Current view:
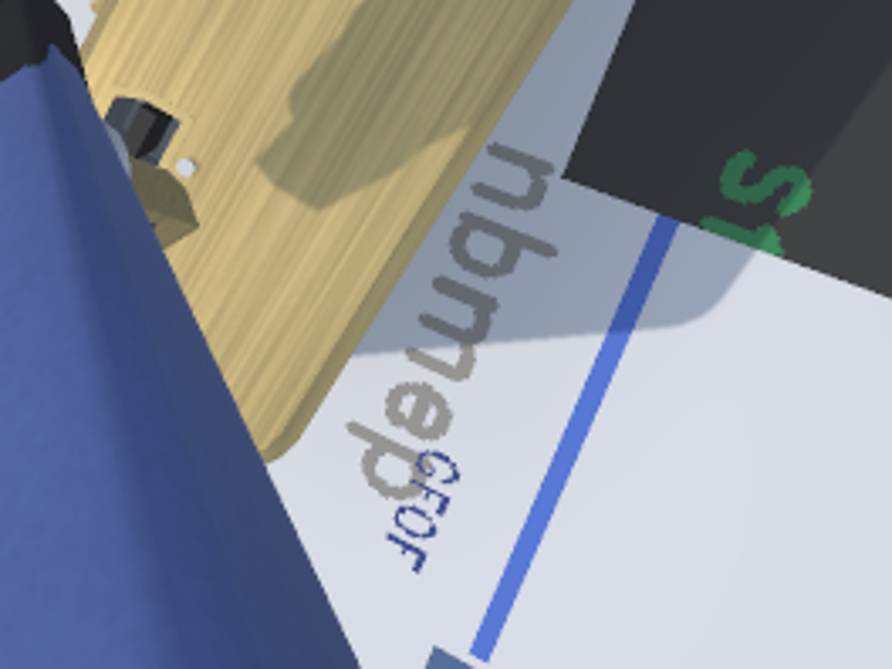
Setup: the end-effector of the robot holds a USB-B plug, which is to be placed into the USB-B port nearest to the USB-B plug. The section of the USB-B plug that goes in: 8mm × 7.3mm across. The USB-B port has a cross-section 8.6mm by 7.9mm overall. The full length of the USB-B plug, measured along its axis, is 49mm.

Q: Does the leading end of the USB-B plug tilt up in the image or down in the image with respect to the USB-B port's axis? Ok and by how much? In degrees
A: Unclear from this view: probably between 13° down and 50° down. I'd look again from closer, or from another side.
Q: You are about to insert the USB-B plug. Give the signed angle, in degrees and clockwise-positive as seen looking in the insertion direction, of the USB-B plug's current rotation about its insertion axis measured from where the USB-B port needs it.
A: +28°
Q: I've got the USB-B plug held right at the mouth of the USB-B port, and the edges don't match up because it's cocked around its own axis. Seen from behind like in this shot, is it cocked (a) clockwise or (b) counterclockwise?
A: a
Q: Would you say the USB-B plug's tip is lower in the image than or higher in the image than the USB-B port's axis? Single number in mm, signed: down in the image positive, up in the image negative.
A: 6.1
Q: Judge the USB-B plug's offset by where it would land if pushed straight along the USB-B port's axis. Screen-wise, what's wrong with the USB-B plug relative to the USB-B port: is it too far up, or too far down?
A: It's too far down on the screen.
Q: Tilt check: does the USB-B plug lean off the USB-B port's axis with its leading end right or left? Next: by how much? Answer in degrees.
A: Can't tell exactly from this view: somewhere between 1° left and 36° right. I'd look again from closer, or from another side.
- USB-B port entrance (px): (133, 135)
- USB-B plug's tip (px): (160, 215)
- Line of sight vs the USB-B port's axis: 18°
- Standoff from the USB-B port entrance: 11.9 mm
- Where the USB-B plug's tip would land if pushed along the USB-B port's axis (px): (187, 193)
